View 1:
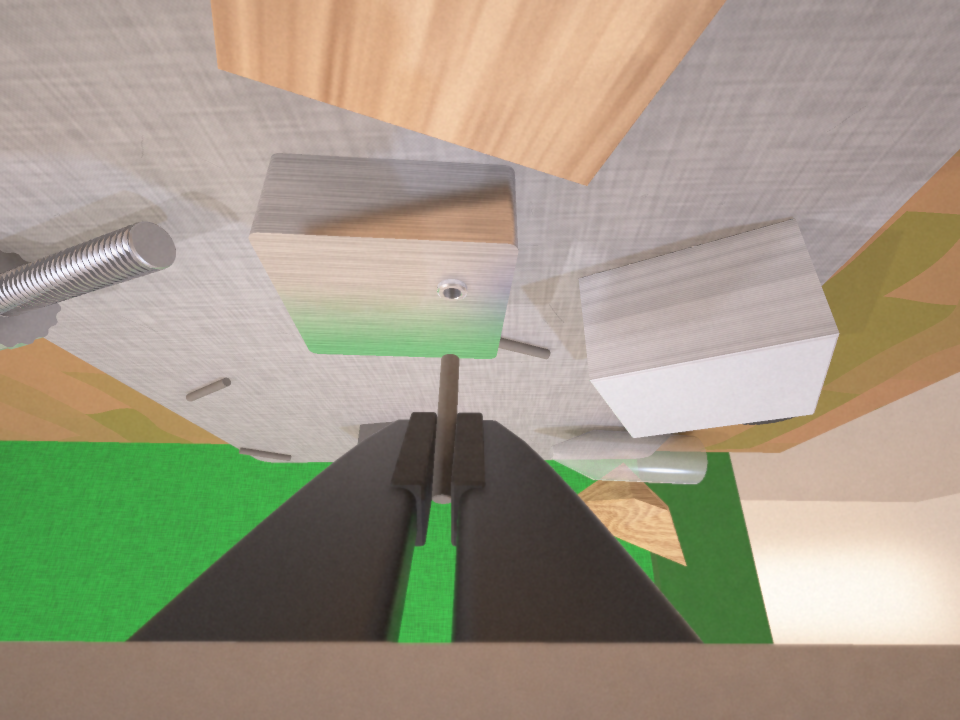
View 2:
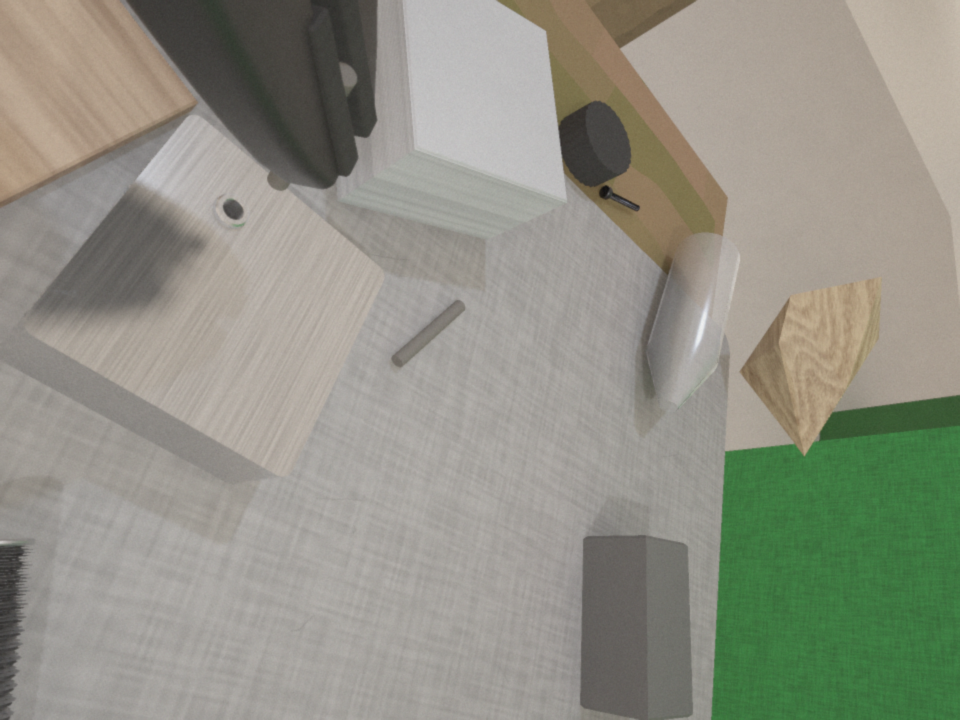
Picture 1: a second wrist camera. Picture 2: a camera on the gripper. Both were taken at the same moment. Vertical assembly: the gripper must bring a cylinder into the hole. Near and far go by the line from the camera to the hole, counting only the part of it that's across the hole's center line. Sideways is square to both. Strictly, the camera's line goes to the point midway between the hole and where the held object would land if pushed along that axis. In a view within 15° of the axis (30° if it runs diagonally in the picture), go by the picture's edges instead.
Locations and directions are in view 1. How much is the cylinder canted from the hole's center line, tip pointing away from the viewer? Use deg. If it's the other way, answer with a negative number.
11

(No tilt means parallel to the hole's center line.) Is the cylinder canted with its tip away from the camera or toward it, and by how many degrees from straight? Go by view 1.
Tip away from the camera, 11°

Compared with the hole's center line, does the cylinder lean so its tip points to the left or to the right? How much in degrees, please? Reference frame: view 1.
Right, 1 degree

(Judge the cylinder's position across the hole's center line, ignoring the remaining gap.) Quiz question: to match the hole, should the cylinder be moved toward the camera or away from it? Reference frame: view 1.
Toward it

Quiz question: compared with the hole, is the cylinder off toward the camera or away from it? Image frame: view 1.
Away from it

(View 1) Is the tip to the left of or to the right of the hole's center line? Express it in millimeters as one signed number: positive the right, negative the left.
0.1

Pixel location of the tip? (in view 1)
(450, 358)

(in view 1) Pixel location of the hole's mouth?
(452, 293)

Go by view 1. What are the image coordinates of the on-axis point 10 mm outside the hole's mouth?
(451, 329)

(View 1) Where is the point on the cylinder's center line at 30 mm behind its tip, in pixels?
(443, 484)

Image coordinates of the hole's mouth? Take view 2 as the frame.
(233, 209)

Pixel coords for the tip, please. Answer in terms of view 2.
(277, 181)

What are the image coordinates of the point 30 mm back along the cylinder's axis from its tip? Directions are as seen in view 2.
(337, 85)

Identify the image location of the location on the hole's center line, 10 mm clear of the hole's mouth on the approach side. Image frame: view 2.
(255, 191)

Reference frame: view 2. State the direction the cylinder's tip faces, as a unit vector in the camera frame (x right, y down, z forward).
[-0.54, 0.29, 0.79]

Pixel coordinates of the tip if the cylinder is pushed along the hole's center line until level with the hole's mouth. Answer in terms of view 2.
(238, 212)

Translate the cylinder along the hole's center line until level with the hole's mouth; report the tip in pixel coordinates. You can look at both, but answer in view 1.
(452, 296)

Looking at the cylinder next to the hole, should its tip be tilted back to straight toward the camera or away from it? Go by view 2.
Its tip should be tilted back toward the camera.
